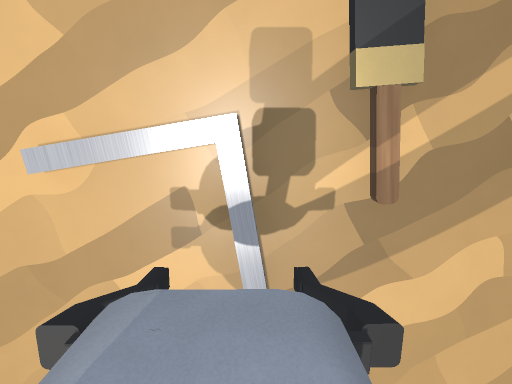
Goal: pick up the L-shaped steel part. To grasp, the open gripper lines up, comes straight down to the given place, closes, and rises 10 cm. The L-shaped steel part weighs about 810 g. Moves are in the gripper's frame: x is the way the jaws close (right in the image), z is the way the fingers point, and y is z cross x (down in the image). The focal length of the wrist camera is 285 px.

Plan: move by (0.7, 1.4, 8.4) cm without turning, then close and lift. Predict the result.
It swings in the fingers, since they grip too far from its center of mass.

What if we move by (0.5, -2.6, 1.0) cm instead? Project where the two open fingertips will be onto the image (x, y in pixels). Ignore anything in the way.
(182, 221) and (302, 221)

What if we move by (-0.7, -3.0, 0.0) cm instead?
(150, 219) and (280, 219)

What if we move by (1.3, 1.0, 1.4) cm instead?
(200, 281) and (312, 281)

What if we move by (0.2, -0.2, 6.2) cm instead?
(197, 233) and (284, 233)
